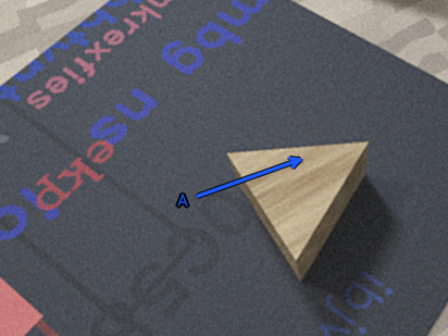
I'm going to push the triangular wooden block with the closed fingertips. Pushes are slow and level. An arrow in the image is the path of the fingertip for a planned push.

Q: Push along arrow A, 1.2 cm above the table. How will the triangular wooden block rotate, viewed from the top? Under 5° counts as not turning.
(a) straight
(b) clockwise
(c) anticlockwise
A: b

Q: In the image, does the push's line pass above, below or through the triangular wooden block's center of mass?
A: Above it

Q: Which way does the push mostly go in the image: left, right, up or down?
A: right

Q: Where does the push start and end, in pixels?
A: From (197, 195) to (299, 159)
